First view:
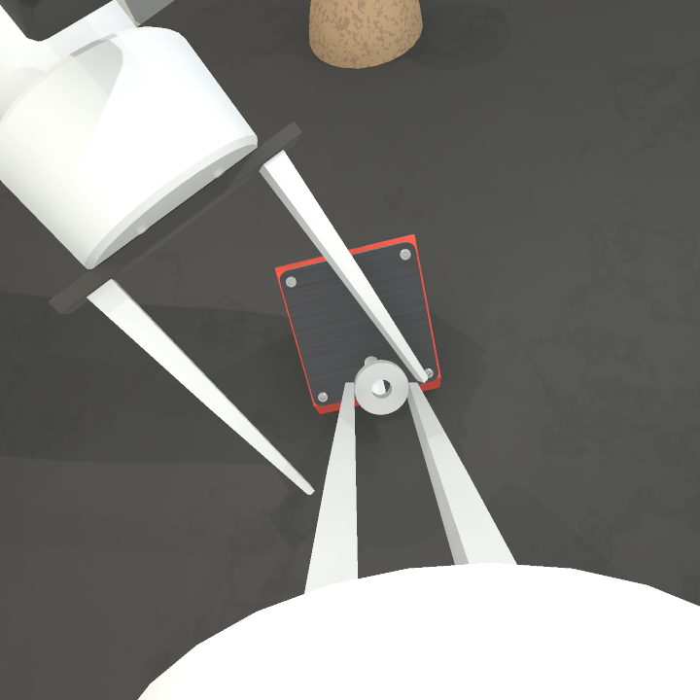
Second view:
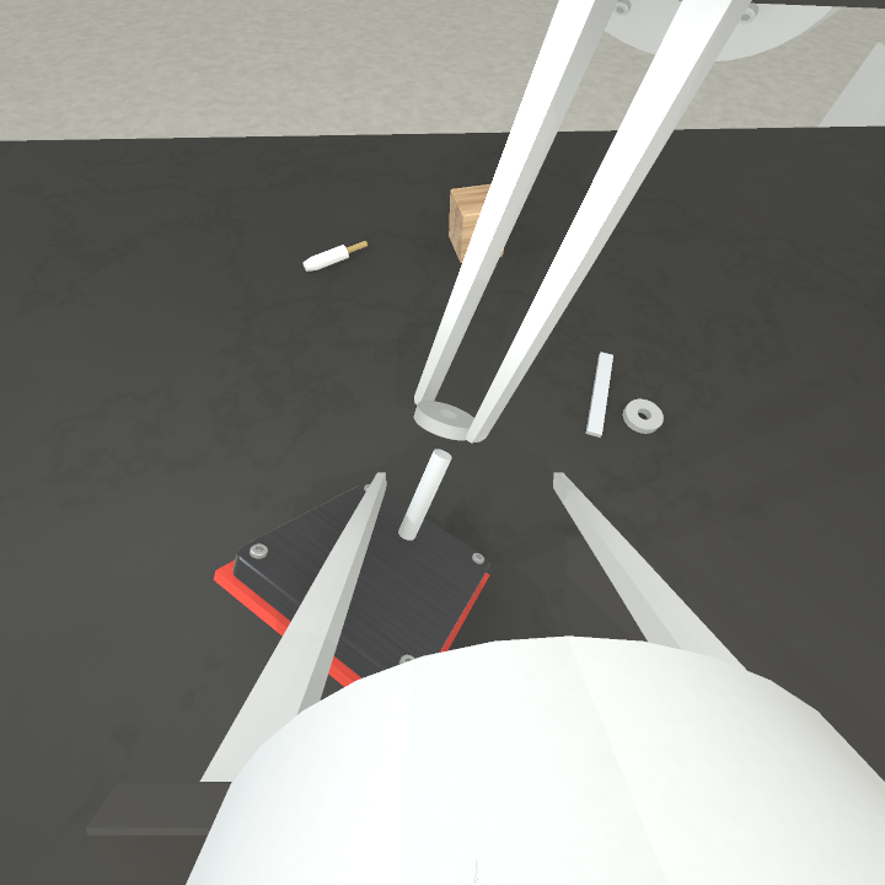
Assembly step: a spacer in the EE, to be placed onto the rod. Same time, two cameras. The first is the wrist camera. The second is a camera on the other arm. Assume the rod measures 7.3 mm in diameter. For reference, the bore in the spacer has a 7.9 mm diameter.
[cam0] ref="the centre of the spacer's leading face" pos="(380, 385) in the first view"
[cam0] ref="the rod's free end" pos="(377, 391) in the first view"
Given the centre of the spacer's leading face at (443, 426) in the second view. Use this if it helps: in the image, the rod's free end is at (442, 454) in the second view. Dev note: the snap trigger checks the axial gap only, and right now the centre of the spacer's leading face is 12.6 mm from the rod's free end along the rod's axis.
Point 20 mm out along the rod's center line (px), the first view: (381, 411)
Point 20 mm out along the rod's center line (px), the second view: (464, 406)
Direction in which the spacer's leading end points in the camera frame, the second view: [-0.31, 0.87, 0.38]
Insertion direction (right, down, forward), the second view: [-0.38, 0.85, 0.36]
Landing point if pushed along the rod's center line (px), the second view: (429, 456)
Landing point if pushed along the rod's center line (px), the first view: (377, 374)

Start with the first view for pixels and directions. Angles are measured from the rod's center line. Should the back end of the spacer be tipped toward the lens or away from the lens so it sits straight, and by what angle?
Away from the lens, 2°

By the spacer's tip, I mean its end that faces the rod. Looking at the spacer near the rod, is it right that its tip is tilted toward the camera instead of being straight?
No

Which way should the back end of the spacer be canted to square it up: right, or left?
It should be canted left.

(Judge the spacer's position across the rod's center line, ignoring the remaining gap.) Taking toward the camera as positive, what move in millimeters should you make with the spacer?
-7.8 mm

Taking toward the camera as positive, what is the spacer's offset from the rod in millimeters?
7.8 mm

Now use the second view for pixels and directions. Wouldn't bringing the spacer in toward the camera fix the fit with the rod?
No

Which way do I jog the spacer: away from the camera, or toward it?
away
